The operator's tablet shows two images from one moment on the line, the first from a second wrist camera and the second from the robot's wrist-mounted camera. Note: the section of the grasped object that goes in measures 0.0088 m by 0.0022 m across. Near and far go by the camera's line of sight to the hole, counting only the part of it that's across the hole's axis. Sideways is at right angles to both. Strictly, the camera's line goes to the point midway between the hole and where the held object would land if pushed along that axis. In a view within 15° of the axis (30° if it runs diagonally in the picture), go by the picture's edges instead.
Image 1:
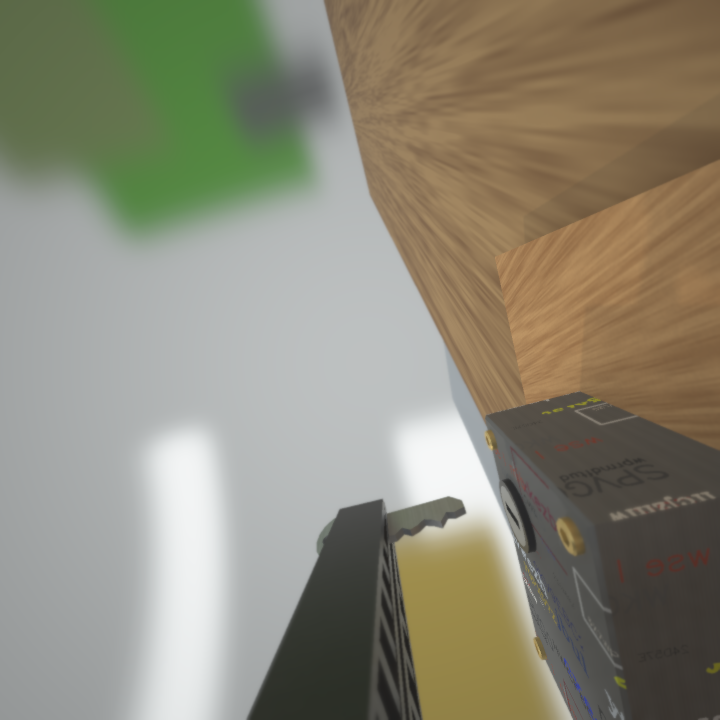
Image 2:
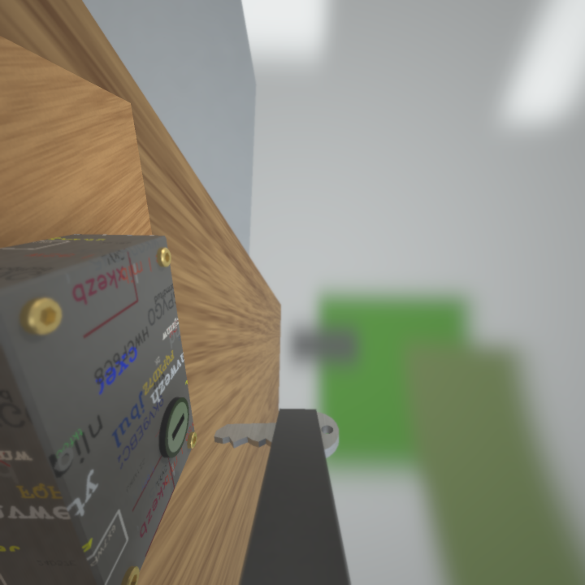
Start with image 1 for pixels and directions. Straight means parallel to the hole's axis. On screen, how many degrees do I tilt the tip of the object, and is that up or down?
2°, down
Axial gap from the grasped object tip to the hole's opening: 11.5 mm
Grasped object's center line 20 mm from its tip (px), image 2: [275, 434]
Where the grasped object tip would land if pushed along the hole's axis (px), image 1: [507, 496]
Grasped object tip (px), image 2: [215, 436]
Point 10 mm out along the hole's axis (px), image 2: [209, 426]
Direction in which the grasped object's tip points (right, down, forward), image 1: [0.95, -0.31, -0.08]
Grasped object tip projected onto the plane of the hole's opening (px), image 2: [181, 435]
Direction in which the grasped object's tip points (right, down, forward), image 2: [-1.00, 0.03, 0.02]
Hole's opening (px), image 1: [512, 515]
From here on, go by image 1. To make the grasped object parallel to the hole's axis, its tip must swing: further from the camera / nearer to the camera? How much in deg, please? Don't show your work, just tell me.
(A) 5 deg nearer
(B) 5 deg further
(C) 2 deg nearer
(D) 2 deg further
D
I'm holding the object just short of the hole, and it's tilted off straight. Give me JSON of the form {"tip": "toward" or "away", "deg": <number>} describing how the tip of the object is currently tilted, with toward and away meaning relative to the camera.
{"tip": "toward", "deg": 2}
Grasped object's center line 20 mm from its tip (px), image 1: [392, 526]
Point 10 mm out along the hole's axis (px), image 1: [474, 523]
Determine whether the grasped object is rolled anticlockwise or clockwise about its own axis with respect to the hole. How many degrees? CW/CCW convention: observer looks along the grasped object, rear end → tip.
6 deg clockwise
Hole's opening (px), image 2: [178, 426]
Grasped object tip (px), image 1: [464, 506]
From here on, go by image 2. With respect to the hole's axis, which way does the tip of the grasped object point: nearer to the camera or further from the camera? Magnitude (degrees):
2 deg further
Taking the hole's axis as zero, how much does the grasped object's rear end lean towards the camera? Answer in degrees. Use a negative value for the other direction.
2
